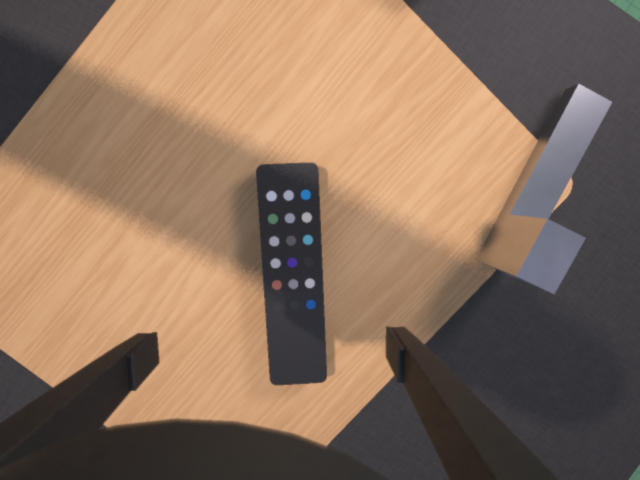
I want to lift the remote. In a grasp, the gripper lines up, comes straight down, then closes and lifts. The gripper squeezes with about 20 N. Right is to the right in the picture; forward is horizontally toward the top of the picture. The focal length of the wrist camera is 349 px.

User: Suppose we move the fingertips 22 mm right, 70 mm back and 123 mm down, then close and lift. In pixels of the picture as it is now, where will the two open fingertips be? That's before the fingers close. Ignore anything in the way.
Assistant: (261, 362) and (376, 359)

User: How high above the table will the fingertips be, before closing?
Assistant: 11 mm

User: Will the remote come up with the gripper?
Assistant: Yes
